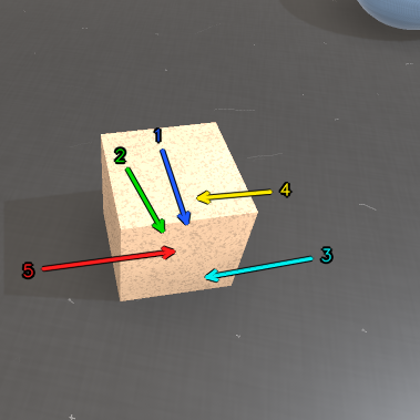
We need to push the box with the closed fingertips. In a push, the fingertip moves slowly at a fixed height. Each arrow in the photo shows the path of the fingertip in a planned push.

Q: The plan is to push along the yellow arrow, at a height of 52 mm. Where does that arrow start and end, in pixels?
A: From (270, 191) to (199, 198)

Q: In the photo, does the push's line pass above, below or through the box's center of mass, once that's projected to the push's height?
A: Below it

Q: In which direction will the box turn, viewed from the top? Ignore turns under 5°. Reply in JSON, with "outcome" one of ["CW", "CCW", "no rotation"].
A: {"outcome": "CW"}
